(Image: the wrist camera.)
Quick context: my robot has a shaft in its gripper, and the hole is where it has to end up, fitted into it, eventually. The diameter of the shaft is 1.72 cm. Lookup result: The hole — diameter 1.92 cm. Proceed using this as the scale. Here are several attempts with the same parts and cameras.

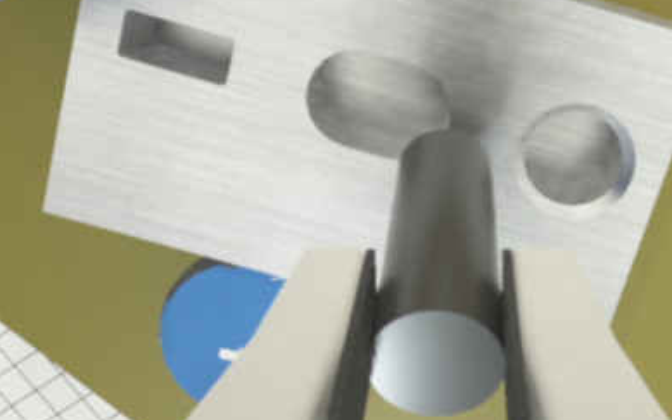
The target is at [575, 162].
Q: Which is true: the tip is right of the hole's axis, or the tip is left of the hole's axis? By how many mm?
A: left, 24.0 mm
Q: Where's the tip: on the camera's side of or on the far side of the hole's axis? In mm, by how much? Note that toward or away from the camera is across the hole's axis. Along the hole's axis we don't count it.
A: camera's side, 4.7 mm

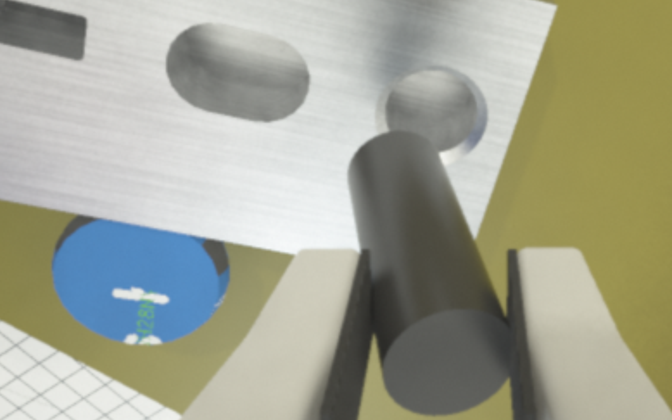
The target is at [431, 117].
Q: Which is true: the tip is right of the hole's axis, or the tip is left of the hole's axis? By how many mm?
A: left, 7.3 mm
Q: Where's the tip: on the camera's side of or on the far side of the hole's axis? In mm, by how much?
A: camera's side, 0.3 mm

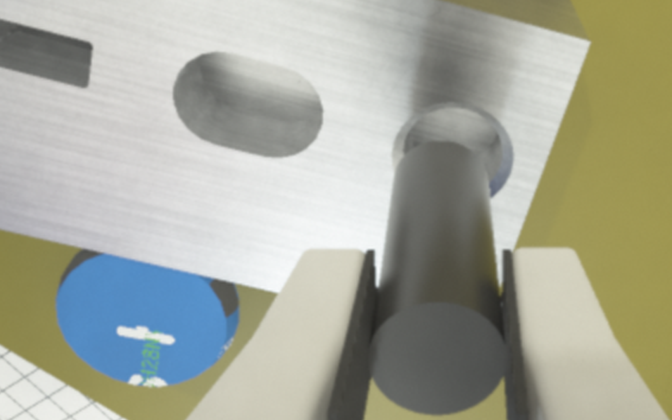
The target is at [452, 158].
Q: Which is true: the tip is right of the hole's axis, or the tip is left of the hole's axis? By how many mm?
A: left, 2.1 mm
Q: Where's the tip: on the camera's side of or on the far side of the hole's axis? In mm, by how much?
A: far side, 0.9 mm
